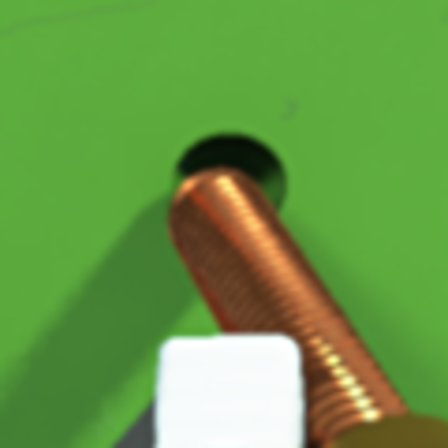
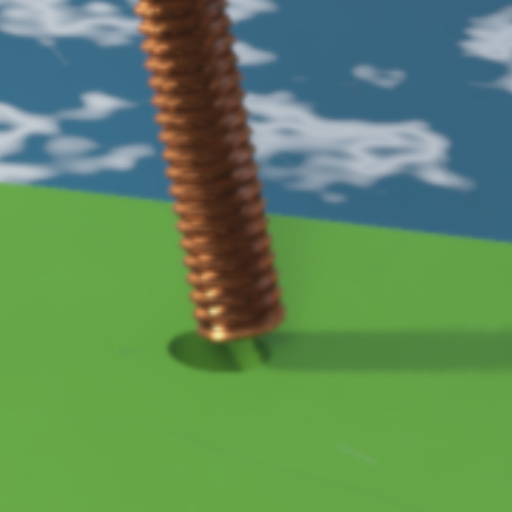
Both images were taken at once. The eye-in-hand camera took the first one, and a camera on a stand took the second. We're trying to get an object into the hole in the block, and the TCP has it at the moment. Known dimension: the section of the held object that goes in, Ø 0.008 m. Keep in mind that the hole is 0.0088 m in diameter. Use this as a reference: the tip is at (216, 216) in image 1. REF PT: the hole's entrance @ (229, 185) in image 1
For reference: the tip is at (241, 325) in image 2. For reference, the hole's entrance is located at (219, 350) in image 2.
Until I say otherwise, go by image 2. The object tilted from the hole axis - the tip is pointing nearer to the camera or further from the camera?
nearer

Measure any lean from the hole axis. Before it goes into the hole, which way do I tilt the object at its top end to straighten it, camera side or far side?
Camera side

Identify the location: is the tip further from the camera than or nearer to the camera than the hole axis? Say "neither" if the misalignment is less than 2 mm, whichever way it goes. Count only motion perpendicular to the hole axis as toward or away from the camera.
neither

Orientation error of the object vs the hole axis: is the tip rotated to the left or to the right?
right

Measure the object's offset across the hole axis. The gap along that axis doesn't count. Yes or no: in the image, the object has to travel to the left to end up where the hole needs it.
Yes

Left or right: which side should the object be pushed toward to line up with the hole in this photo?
left
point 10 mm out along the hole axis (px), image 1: (230, 248)
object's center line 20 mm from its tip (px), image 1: (280, 321)
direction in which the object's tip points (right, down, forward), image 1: [-0.27, -0.47, 0.84]
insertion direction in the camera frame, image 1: [-0.06, -0.58, 0.81]
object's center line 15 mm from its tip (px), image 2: (210, 158)
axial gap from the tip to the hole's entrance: 2 mm
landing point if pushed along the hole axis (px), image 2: (240, 350)
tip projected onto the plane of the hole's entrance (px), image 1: (216, 202)

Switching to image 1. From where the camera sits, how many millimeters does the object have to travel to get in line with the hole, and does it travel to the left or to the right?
1 mm, to the right
